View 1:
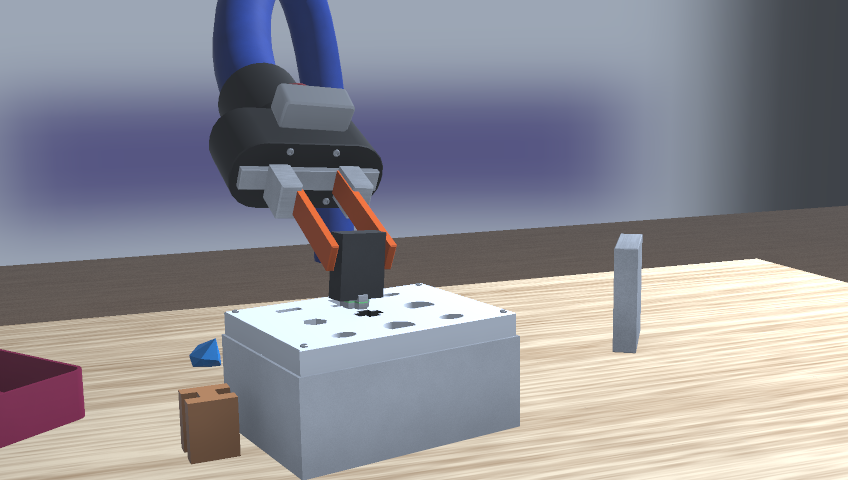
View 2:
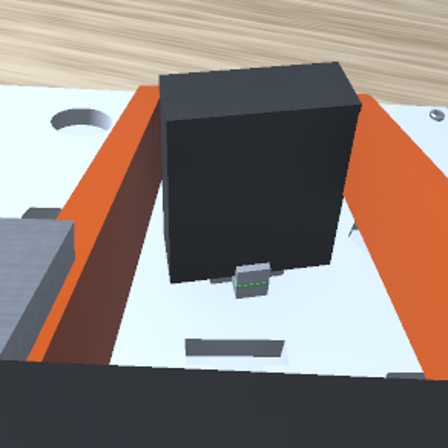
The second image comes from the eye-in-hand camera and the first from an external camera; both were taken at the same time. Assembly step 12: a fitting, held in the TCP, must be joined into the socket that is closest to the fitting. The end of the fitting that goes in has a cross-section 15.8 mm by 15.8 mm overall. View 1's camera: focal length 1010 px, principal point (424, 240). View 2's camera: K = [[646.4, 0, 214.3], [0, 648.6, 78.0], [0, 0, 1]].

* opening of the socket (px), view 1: (368, 313)
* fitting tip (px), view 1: (355, 307)
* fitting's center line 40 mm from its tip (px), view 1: (358, 244)
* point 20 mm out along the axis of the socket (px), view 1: (367, 281)
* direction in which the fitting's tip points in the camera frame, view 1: [-0.05, 0.99, 0.13]
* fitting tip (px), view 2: (243, 267)
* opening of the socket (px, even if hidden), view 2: (226, 232)
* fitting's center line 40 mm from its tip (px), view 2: (255, 123)
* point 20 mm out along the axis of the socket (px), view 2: (237, 169)
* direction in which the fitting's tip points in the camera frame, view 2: [-0.02, 0.81, 0.58]
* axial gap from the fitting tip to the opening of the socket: 2 mm
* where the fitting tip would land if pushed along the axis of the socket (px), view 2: (242, 273)
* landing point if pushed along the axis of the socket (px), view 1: (355, 310)
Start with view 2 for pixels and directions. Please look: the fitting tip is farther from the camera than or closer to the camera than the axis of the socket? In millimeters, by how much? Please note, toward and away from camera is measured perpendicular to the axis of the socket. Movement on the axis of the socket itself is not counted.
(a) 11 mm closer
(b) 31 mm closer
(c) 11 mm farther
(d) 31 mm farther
a
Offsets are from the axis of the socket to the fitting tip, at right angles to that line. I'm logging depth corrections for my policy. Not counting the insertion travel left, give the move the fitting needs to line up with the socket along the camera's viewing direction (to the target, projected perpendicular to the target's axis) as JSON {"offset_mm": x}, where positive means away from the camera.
{"offset_mm": 11}
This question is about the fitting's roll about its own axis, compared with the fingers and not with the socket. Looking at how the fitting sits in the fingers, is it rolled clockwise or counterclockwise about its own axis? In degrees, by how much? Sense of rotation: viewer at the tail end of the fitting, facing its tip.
counterclockwise, 11°
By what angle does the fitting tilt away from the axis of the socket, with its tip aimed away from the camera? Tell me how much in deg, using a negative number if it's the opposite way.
1
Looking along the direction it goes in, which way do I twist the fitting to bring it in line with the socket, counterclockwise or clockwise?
Twist it 6° clockwise.
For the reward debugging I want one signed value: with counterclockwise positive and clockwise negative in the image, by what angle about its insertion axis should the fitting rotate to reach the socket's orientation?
-6°
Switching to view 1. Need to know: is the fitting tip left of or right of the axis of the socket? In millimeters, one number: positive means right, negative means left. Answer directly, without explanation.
-8
